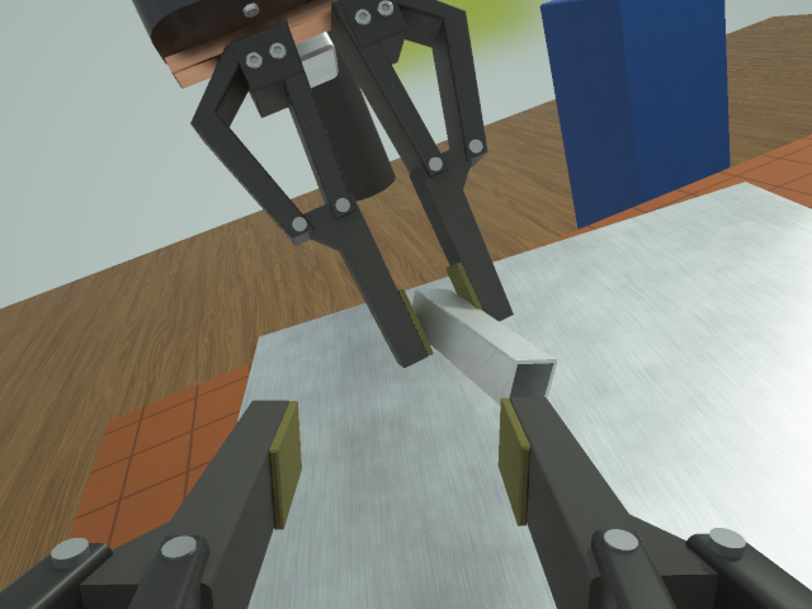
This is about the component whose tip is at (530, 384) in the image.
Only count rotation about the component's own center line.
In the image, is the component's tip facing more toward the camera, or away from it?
toward
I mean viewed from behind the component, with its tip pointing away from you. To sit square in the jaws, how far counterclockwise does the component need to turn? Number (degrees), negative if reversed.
-31
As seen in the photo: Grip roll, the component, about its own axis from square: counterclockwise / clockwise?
clockwise
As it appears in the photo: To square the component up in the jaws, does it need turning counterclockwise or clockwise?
counterclockwise
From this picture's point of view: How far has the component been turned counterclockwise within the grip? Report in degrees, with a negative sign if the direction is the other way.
-31
